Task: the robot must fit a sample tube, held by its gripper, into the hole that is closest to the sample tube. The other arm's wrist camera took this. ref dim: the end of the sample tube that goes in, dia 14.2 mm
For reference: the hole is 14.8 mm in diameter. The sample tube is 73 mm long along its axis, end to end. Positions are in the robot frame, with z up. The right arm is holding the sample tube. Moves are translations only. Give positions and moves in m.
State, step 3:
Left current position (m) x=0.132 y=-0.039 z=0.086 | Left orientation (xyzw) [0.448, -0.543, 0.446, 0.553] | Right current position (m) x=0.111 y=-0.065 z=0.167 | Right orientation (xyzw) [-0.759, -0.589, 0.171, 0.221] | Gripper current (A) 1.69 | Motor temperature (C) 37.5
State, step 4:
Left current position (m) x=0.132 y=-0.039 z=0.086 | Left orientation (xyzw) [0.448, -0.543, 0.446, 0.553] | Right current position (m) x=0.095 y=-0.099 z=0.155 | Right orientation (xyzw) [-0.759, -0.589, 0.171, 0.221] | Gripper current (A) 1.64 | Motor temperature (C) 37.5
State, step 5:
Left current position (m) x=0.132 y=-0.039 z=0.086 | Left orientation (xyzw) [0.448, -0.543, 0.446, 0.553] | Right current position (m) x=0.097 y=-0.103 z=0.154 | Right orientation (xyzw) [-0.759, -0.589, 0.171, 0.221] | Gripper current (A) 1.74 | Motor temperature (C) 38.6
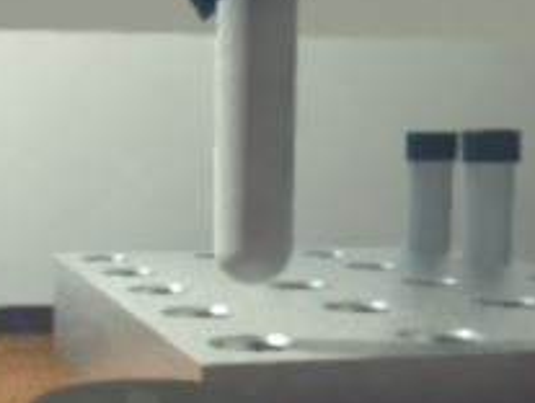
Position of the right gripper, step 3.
x=0.111 y=-0.065 z=0.167
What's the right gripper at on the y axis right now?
-0.103
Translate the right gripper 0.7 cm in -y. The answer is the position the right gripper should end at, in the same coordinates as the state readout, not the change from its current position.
x=0.097 y=-0.110 z=0.154
